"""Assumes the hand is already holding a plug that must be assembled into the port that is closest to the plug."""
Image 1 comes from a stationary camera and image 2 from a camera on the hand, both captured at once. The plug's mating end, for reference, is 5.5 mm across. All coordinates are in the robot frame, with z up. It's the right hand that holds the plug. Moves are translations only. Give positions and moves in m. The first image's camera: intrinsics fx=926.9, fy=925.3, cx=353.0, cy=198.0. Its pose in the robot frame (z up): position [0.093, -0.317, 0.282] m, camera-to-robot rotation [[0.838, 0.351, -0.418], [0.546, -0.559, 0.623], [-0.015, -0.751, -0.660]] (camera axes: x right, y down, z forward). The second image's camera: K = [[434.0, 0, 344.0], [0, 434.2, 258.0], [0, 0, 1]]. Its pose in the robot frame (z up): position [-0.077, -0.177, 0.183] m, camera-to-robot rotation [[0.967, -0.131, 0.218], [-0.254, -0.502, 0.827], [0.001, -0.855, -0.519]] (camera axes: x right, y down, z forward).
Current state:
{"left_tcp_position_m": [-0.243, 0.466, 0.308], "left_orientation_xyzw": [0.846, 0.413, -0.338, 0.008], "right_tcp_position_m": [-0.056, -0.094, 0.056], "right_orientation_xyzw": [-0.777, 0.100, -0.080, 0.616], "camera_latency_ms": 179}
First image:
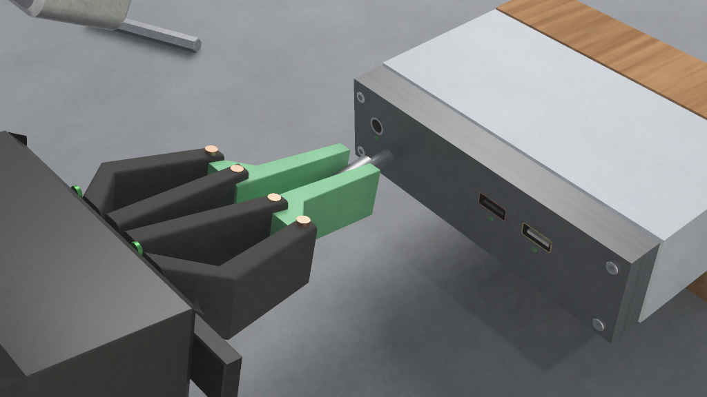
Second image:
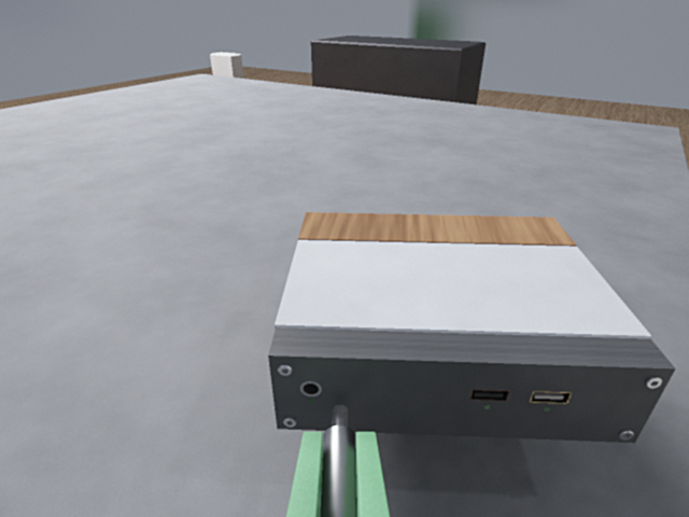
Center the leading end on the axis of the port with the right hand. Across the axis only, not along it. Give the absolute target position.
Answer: [-0.066, -0.091, 0.063]
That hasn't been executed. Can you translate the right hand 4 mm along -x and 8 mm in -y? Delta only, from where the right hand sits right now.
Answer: [-0.004, -0.008, 0.000]
